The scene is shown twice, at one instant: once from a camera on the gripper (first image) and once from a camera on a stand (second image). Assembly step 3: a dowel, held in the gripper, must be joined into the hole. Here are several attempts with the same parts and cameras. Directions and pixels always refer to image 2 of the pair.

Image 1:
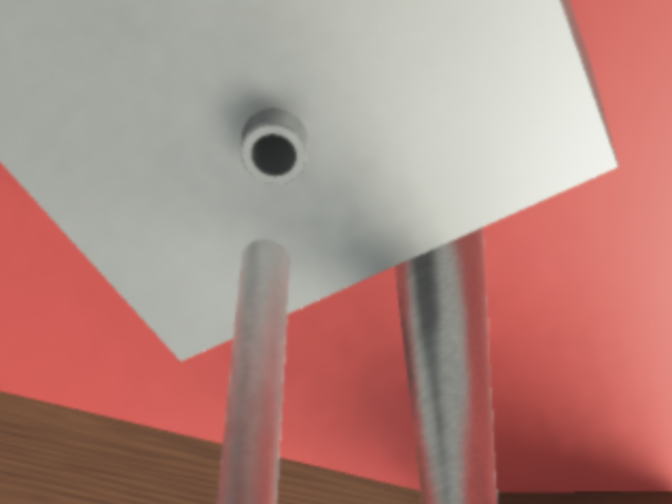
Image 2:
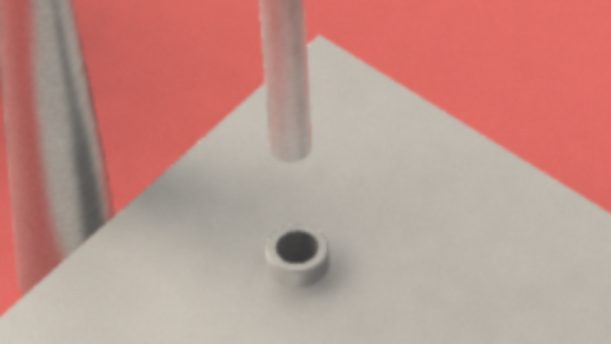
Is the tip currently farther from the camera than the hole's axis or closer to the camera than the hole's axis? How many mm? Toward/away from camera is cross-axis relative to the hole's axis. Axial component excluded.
0.0 mm
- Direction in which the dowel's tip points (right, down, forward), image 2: [-0.04, 0.66, 0.75]

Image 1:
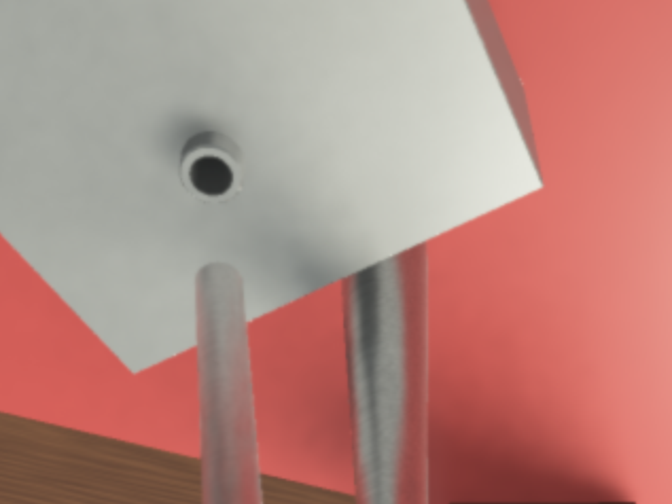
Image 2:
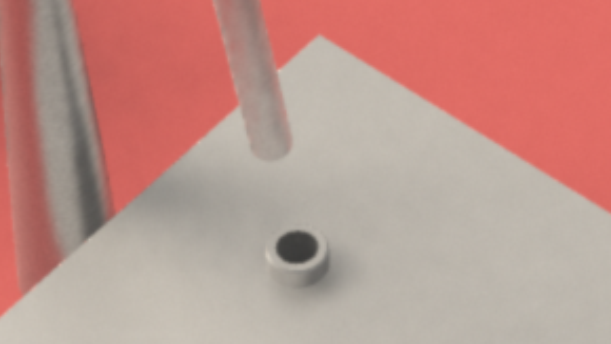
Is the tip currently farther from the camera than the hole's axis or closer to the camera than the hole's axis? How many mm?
3.3 mm closer
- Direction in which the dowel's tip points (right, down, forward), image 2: [0.05, 0.58, 0.81]

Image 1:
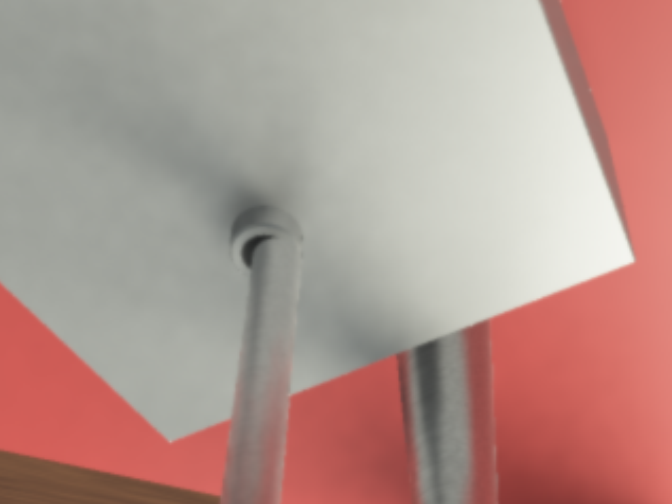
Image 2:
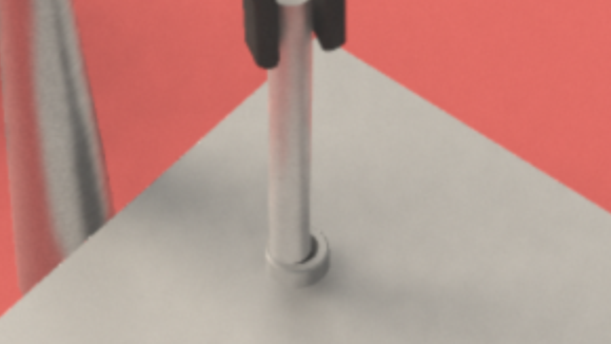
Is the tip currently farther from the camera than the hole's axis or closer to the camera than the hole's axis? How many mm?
3.2 mm closer
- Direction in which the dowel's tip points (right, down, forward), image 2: [-0.08, 0.64, 0.77]

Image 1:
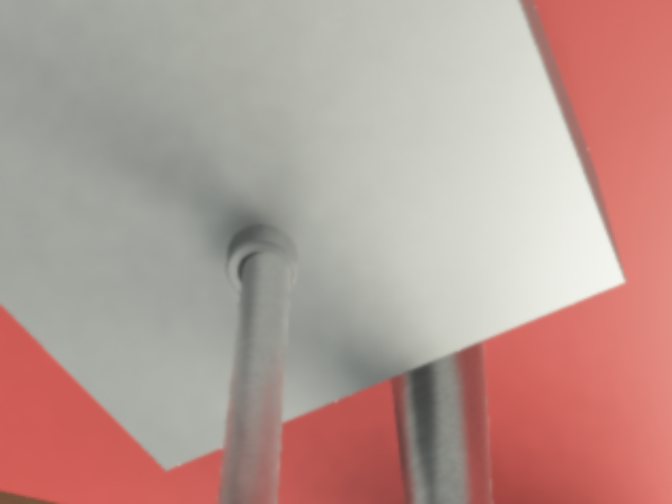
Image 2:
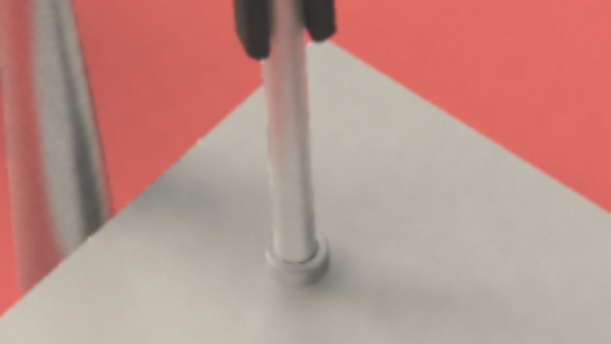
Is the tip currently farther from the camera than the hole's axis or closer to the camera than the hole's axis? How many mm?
3.3 mm closer
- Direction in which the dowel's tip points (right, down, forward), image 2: [-0.04, 0.66, 0.75]

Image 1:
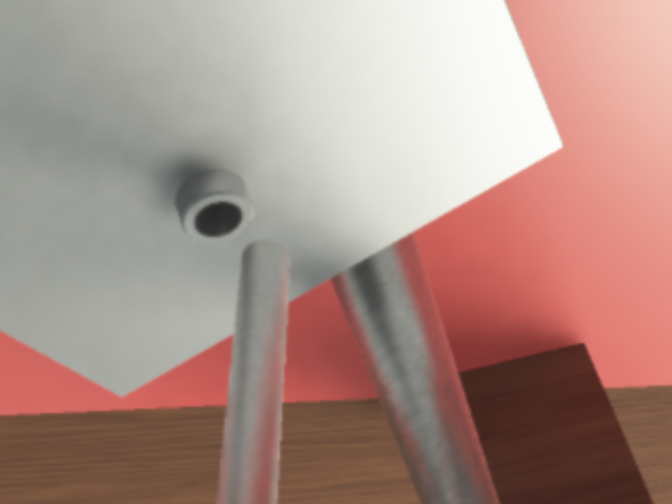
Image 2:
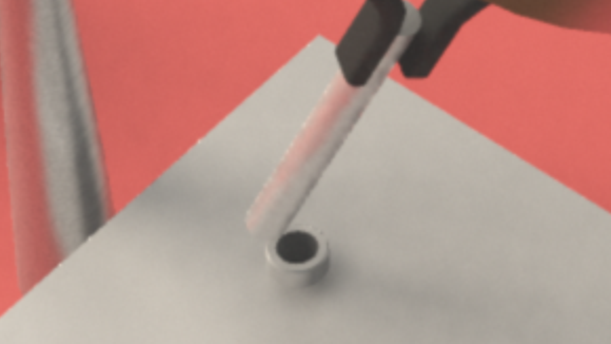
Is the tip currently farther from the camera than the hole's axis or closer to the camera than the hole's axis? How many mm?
0.8 mm closer
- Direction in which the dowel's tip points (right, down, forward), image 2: [-0.40, 0.51, 0.77]

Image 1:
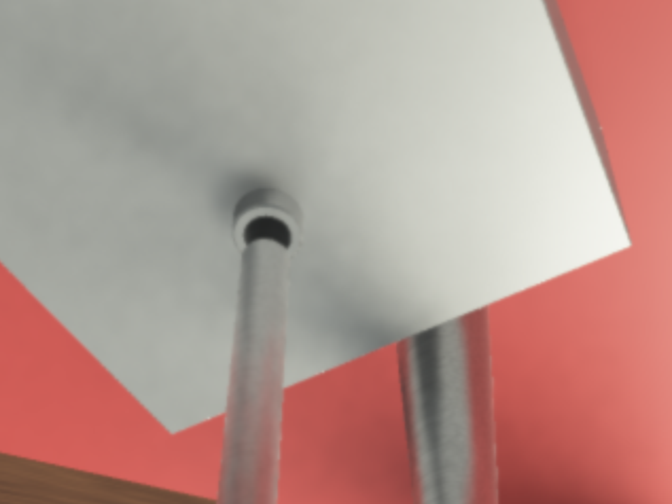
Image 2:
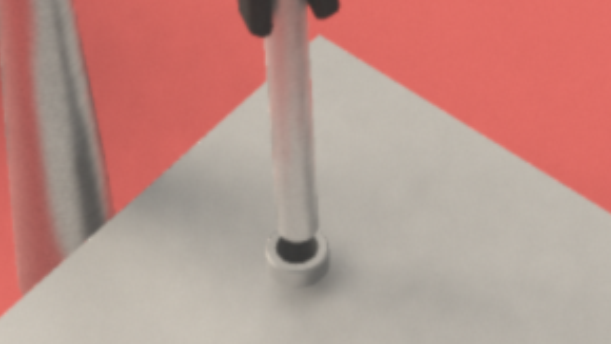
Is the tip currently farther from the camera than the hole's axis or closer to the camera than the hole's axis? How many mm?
2.2 mm closer
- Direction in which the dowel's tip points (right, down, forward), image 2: [-0.04, 0.66, 0.75]
